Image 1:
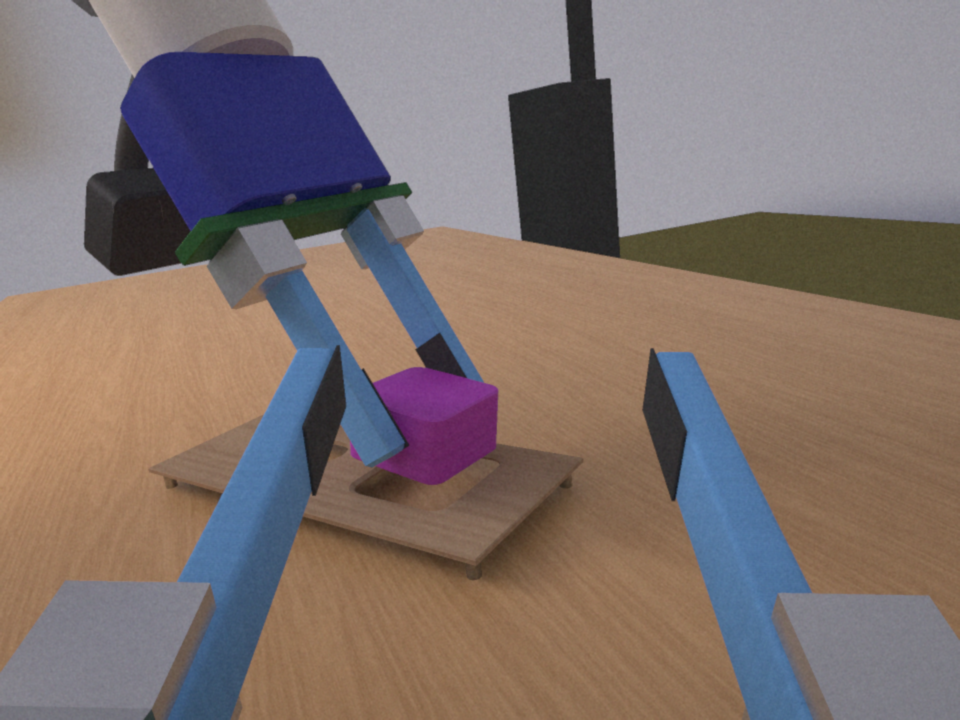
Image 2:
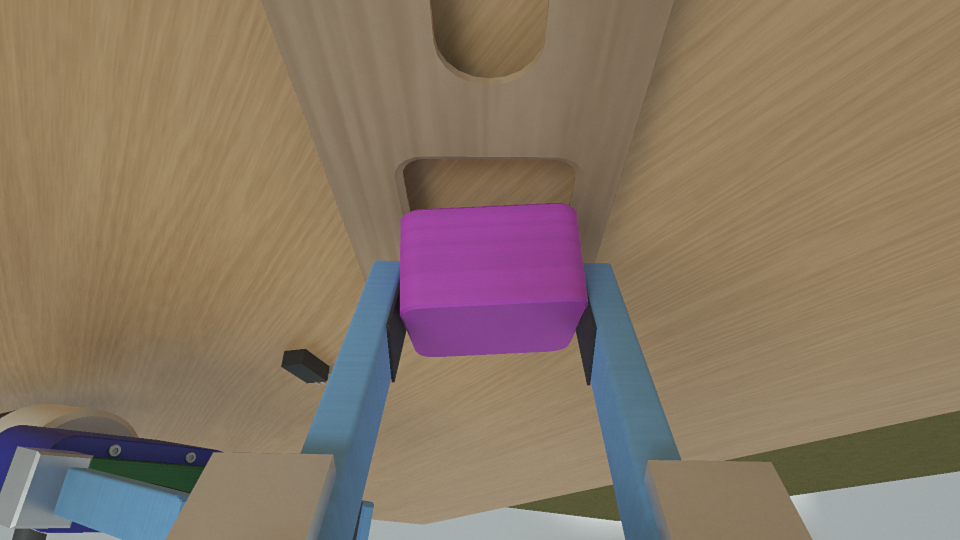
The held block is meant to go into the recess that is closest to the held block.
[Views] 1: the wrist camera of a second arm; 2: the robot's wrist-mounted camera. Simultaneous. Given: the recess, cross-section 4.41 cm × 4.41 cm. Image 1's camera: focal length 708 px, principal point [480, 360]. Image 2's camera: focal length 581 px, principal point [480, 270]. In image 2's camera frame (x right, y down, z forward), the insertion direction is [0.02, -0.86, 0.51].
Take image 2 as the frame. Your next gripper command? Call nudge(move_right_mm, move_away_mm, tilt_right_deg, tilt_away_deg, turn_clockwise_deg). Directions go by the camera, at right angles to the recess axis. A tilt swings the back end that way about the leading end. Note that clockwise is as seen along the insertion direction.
nudge(0.0, -0.1, -4, -7, 0)
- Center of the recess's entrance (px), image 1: [427, 473]
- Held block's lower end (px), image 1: [424, 451]
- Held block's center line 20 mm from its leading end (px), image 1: [425, 402]
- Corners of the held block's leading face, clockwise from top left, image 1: [346, 455], [415, 421], [499, 446], [435, 488]
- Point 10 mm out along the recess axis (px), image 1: [424, 449]
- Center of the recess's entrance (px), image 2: [488, 215]
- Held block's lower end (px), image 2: [488, 244]
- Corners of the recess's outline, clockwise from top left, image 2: [399, 161], [579, 163], [559, 258], [417, 256]
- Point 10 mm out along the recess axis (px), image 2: [488, 245]
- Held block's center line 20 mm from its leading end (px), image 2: [492, 314]
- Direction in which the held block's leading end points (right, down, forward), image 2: [-0.05, -0.92, 0.39]
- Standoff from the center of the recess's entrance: 9.5 mm
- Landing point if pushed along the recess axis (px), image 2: [488, 215]
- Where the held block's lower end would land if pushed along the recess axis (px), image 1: [427, 473]
